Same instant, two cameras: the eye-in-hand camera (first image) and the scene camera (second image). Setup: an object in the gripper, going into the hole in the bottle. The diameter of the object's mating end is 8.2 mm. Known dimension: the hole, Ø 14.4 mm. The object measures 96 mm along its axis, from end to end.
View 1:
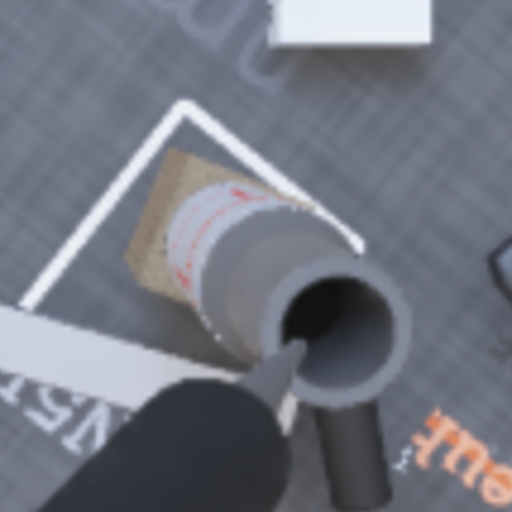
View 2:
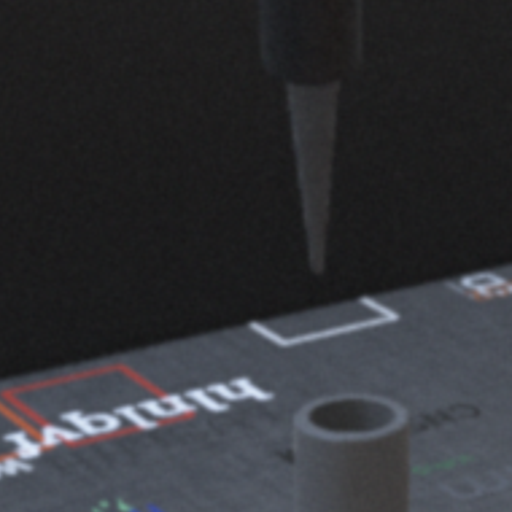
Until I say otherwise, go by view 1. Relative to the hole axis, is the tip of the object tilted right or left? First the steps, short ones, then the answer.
Tip at (298, 346)
50 mm back along its center line: (180, 492)
If it were straight, that would be at (385, 431)
The difference has a component of 198.4 px left
At about 12.38 px/mm, that's 198.4 / 12.38 = 16.0 mm
Its rear end leans asin(16.0 / 50) = 19° that way, so its tip points right
So: Right
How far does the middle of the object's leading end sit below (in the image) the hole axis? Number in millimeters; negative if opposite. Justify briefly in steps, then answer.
Tip at (298, 346), hole at (337, 333)
Gap along the axis ≈ 28.1 mm
Pushed straight in, it lands at (267, 315)
Its miss has a component of 17.9 px up in the image
Scale that way ≈ 8.08 px/mm
Offset = 17.9 / 8.08 = 2.2 mm
So: -2.2
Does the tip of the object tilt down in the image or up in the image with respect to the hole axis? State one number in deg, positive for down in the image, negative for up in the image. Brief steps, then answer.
Tip at (298, 346)
50 mm back along its center line: (180, 492)
If it were straight, that would be at (385, 431)
The difference has a component of 68.7 px down in the image
At about 12.11 px/mm, that's 68.7 / 12.11 = 5.7 mm
Its rear end leans asin(5.7 / 50) = 7° that way, so its tip points up in the image
So: -7
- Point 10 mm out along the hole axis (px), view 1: (351, 344)
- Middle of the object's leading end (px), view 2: (317, 269)
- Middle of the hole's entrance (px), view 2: (351, 415)
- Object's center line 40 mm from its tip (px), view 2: (311, 59)
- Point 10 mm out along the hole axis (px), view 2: (351, 358)
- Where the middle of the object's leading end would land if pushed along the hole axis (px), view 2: (320, 434)
